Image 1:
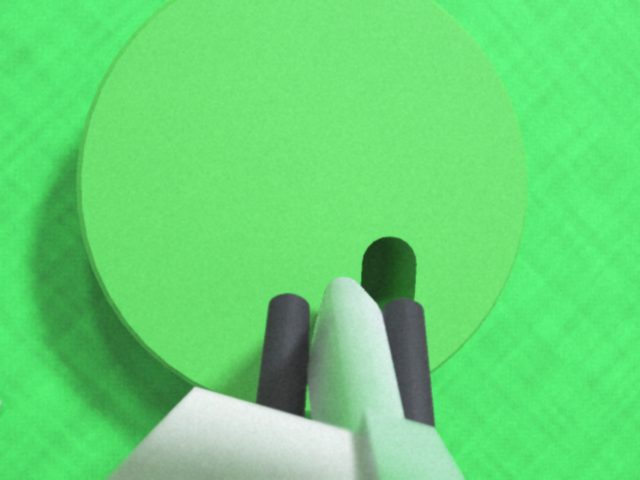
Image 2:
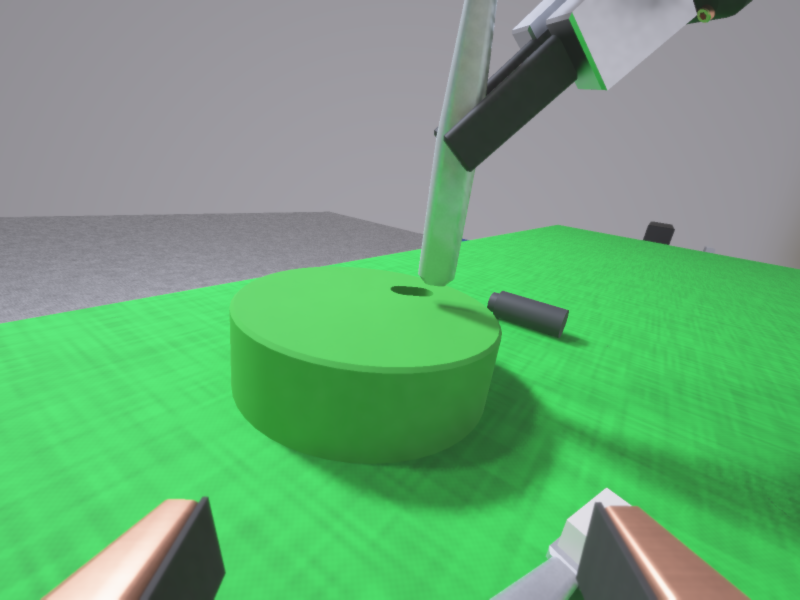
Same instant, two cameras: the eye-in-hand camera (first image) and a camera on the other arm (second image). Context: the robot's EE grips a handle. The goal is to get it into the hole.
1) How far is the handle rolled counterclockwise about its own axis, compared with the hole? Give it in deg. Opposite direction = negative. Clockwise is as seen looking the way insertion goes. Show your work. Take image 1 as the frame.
Across its leading end, its midline runs from (327, 307) to (349, 314)
Matched to the hole, that would run from (327, 310) to (350, 311)
So it's rolled about 13° clockwise
So: -13
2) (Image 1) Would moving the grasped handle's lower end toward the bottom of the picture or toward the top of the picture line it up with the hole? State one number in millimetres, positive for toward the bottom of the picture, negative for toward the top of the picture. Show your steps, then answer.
Leading end at (338, 310), hole at (388, 279)
Gap along the axis ≈ 9.5 mm
Pushed straight in, it lands at (331, 305)
Its miss has a component of 24.5 px toward the bottom of the picture
Scale that way ≈ 3.88 px/mm
Offset = 24.5 / 3.88 = 6.3 mm
So: -6.3
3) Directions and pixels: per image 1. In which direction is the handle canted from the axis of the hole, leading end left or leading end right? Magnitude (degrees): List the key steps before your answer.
Leading end at (338, 310)
50 mm back along its center line: (343, 337)
If it were straight, that would be at (394, 357)
The difference has a component of 50.3 px left
At about 5.84 px/mm, that's 50.3 / 5.84 = 8.6 mm
Its tail end leans asin(8.6 / 50) = 10° that way, so its leading end points right
So: 10° right
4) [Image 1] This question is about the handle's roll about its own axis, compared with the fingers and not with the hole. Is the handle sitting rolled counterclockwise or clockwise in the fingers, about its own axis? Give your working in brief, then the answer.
Across its leading end, its midline runs from (327, 307) to (349, 314)
Square in the fingers, that would run from (327, 310) to (350, 311)
So it's rolled about 13° clockwise
So: Clockwise
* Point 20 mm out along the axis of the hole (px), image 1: (411, 288)
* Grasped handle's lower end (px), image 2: (435, 283)
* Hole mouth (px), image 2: (412, 291)
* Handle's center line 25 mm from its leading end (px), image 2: (443, 232)
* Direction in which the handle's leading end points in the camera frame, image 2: [-0.10, 0.86, 0.50]
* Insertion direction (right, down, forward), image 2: [-0.13, 0.93, 0.33]
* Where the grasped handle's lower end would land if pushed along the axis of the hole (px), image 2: (431, 302)
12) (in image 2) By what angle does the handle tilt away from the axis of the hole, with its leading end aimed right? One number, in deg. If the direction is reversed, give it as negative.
1
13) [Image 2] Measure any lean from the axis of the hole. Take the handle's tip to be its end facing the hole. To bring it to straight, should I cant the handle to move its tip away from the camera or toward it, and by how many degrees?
Tip toward the camera, 11°
